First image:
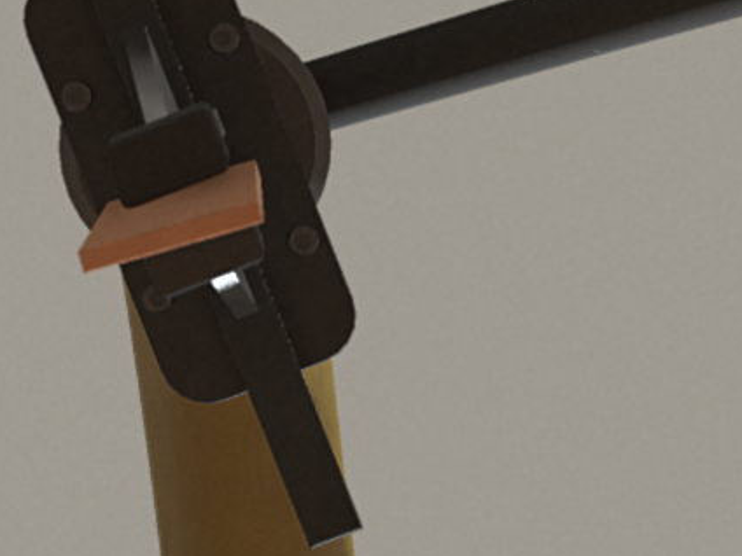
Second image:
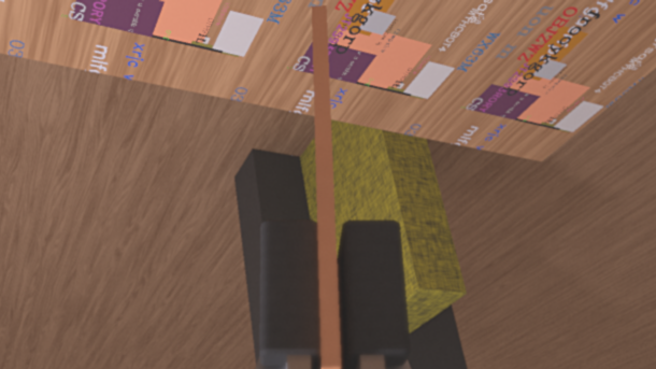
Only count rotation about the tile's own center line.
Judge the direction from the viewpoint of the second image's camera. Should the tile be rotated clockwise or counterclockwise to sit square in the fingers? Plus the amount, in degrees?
Clockwise, 5°
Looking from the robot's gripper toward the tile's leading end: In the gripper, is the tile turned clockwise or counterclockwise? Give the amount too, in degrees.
Counterclockwise, 5°
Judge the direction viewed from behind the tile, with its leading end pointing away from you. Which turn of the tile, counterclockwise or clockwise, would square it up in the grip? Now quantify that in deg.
Clockwise, 5°
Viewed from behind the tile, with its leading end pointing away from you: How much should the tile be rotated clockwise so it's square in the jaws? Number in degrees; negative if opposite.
+5
